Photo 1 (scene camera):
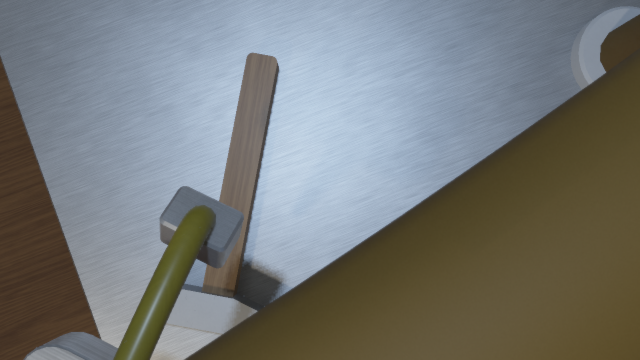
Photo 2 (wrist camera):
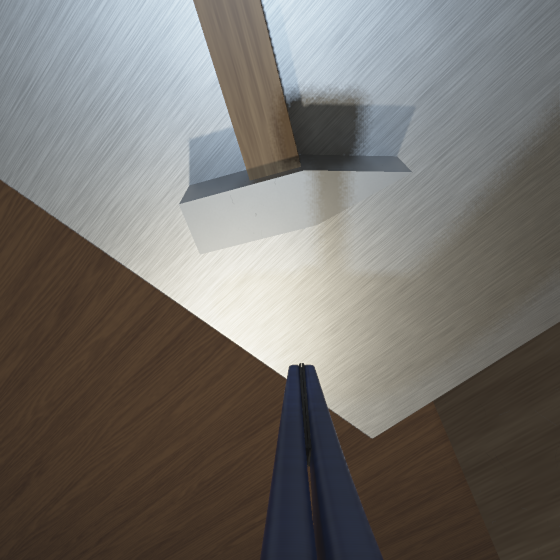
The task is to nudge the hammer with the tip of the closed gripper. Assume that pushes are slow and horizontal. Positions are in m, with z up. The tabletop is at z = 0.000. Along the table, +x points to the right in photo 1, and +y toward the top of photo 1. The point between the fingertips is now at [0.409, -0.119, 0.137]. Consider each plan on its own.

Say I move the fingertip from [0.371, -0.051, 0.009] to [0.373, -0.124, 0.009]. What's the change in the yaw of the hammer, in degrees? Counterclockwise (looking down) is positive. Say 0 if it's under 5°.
41

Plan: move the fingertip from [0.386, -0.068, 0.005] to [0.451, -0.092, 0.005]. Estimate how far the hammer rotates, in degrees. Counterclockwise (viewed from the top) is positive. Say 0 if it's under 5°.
-34

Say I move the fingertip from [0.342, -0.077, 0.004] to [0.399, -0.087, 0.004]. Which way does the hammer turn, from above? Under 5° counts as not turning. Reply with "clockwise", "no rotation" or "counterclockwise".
no rotation
